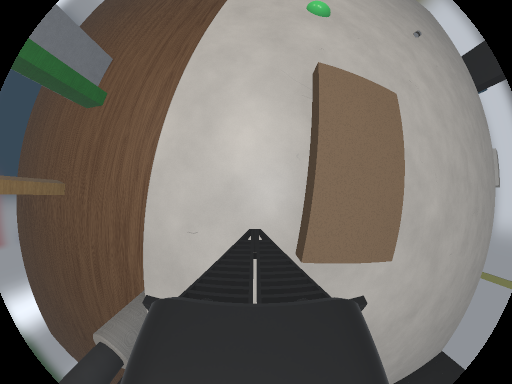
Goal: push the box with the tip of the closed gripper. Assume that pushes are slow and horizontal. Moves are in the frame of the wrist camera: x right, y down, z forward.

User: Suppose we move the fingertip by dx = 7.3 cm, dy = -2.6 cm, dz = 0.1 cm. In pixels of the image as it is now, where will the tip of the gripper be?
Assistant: (345, 196)

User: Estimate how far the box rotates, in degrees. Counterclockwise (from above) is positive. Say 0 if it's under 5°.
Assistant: 18
